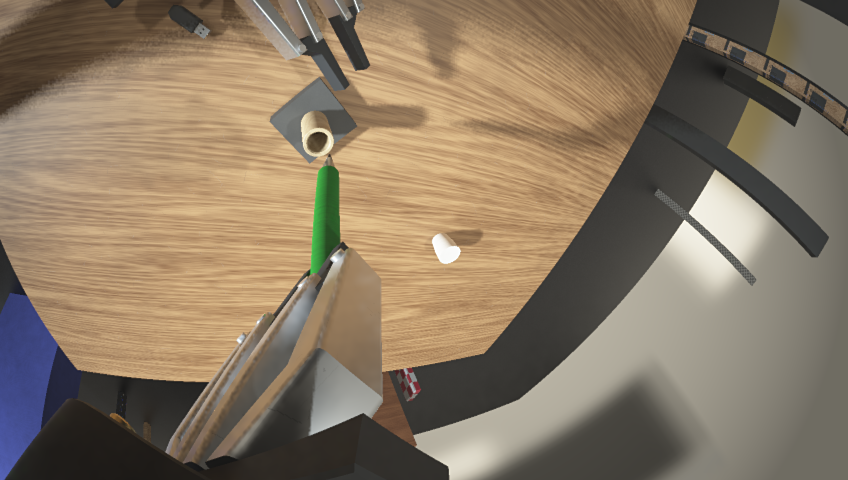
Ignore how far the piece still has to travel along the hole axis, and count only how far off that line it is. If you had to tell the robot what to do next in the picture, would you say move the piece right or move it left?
I'd say move it left.
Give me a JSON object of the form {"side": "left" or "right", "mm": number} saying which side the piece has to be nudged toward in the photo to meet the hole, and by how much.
{"side": "left", "mm": 5.4}
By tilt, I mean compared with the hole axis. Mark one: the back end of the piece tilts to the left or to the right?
left
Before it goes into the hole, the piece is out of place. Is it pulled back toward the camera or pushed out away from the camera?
Pushed out
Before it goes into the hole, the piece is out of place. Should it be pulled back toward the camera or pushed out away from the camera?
Pulled back
